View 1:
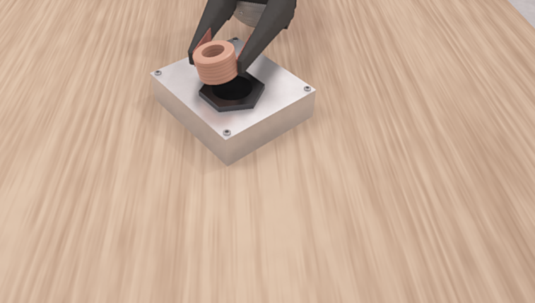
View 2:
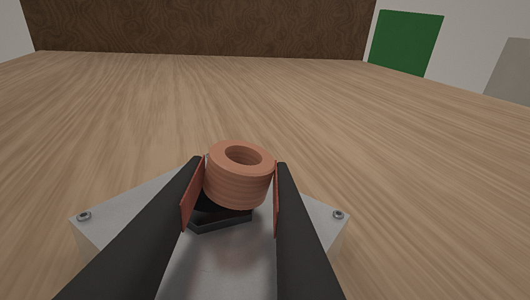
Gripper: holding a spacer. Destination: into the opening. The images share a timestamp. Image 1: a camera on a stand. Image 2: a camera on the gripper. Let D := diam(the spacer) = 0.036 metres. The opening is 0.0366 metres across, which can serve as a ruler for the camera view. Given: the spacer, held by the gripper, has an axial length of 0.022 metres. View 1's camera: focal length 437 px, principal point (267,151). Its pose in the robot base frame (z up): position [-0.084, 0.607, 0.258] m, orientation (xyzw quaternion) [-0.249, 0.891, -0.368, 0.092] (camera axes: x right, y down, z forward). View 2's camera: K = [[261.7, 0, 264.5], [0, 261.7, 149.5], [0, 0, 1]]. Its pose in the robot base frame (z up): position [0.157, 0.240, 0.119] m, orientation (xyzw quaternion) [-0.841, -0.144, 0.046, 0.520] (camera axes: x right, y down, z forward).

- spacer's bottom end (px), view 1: (219,72)
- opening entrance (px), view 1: (232,87)
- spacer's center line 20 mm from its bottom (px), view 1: (213,52)
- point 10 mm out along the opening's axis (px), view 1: (231,78)
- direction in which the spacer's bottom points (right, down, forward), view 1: [0.17, 0.72, 0.68]
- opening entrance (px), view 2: (213,192)
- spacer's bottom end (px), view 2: (235,188)
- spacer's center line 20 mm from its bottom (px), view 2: (242,158)
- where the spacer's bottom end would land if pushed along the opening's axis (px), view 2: (234,200)
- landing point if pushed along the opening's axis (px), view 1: (219,80)
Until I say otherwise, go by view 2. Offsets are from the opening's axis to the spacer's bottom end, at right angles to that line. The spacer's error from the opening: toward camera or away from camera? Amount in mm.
Toward camera, 8.5 mm.
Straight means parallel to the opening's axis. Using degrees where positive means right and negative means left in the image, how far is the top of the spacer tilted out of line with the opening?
10.8°
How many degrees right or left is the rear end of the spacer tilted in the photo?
10.8° right.
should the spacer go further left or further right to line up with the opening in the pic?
further left
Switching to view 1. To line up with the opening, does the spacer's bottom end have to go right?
yes
